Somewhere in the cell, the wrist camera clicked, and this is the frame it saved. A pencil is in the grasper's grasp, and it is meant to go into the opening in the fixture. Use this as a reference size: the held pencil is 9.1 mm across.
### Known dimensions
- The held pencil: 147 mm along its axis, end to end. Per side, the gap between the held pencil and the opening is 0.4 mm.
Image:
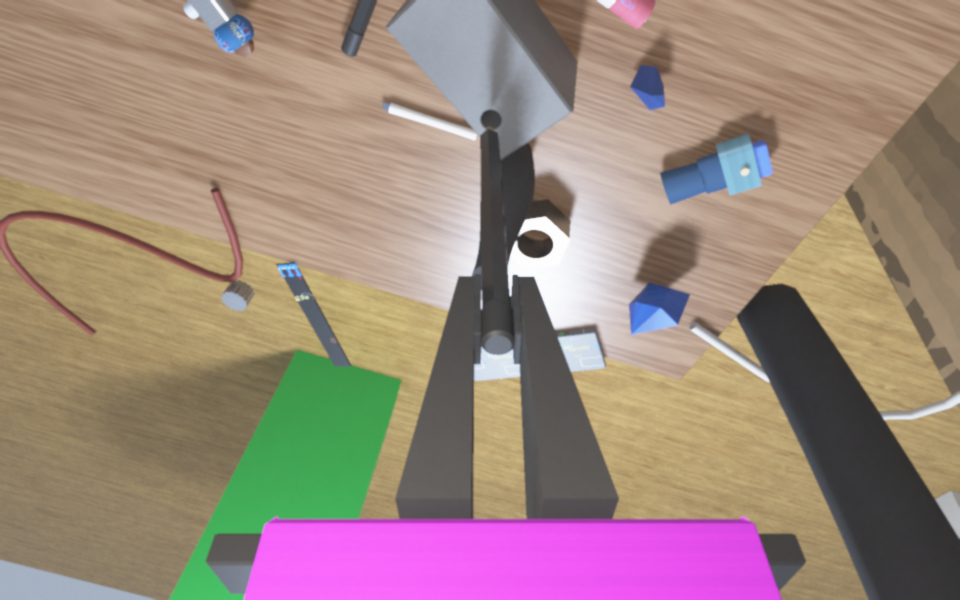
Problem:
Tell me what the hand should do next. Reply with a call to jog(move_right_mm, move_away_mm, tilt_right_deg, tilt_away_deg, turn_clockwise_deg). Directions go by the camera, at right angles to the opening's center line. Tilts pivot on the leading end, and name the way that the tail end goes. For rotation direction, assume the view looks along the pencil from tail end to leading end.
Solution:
jog(0.0, 0.0, -7, 7, 0)
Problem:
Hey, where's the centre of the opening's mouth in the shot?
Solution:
(490, 120)
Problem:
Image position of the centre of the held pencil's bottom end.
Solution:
(489, 126)
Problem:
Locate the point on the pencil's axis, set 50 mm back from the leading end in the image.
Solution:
(491, 175)
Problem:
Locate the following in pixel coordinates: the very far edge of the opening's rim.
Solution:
(488, 129)
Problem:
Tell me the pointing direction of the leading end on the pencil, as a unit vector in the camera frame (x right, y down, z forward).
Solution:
[0.00, -0.63, 0.78]
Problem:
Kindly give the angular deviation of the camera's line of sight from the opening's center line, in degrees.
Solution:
27.5°
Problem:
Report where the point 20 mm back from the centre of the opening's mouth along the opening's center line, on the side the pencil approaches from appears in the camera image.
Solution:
(484, 140)
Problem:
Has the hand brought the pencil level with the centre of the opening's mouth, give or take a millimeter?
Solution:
No
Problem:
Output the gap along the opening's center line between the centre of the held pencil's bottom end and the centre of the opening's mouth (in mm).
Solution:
6.1 mm
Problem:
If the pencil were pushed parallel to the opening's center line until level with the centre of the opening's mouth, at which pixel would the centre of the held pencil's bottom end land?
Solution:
(491, 120)
